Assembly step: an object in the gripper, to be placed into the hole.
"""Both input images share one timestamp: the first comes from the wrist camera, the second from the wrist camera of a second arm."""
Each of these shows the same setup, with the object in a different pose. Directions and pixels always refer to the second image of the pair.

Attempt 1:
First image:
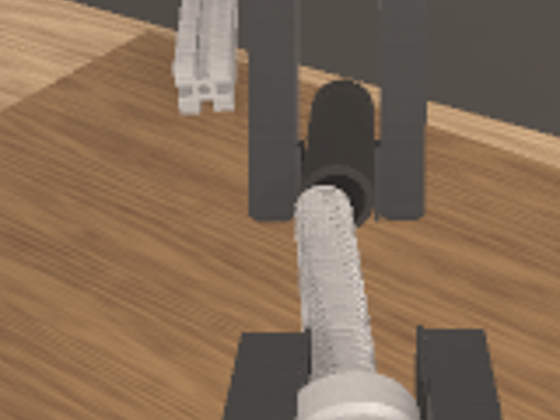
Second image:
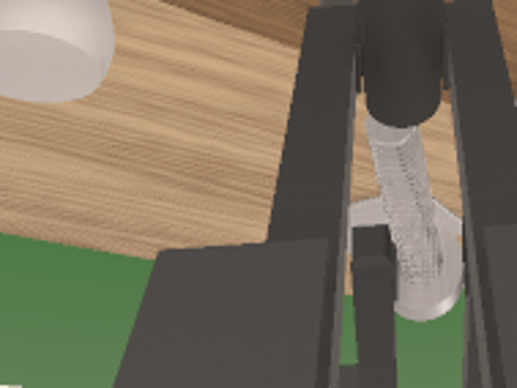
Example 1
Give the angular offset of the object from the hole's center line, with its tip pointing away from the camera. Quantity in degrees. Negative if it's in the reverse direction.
-5

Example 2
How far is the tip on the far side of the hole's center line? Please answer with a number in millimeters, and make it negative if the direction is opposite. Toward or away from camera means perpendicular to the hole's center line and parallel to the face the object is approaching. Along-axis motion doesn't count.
-0.9
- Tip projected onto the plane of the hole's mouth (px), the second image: [390, 103]

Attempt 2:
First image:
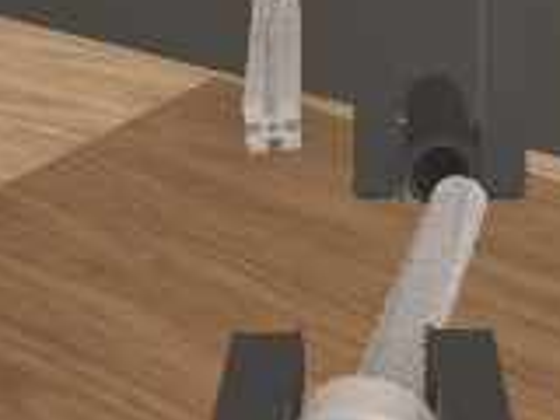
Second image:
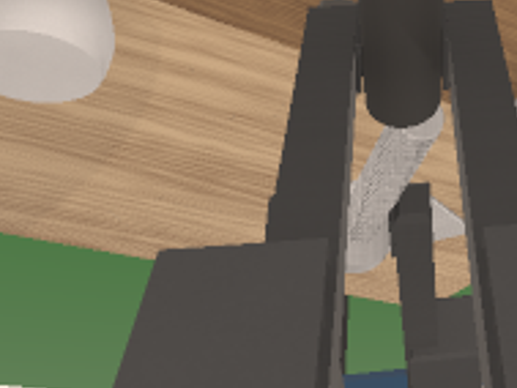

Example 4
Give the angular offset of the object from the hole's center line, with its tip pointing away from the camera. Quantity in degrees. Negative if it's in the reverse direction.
-14

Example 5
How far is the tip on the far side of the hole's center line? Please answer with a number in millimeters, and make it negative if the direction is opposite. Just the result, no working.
2.1
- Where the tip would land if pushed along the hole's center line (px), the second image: [420, 88]

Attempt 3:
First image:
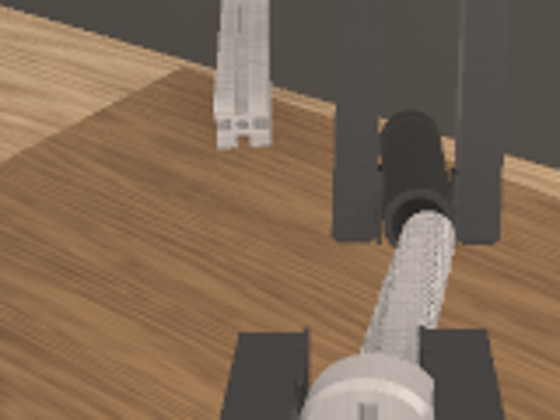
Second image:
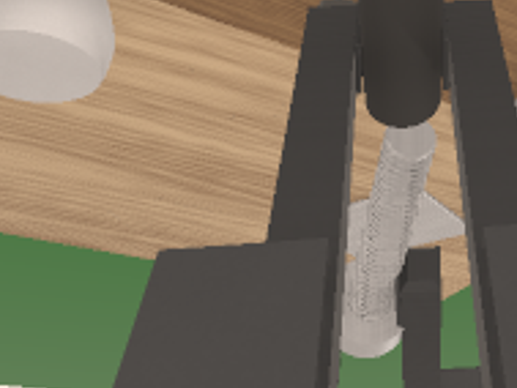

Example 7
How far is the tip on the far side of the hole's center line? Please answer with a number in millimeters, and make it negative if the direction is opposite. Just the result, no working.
-1.6
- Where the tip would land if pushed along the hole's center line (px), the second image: [410, 104]

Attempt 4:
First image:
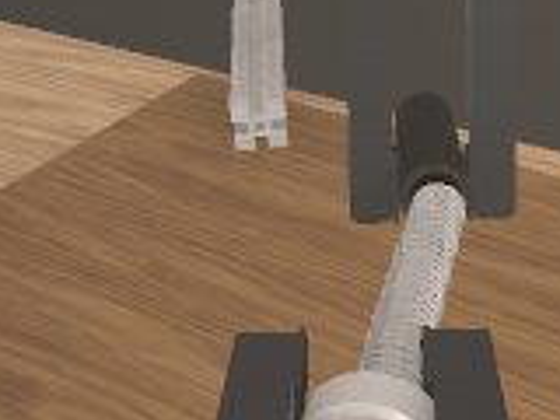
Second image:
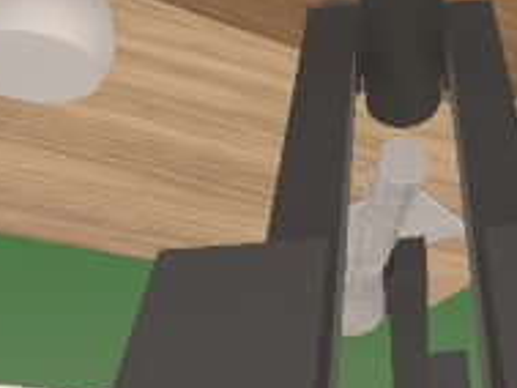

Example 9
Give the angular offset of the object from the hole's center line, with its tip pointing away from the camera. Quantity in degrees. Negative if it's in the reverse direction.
-9

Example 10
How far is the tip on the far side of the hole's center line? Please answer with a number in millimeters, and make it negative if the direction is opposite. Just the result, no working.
-3.6
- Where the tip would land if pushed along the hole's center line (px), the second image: [403, 114]
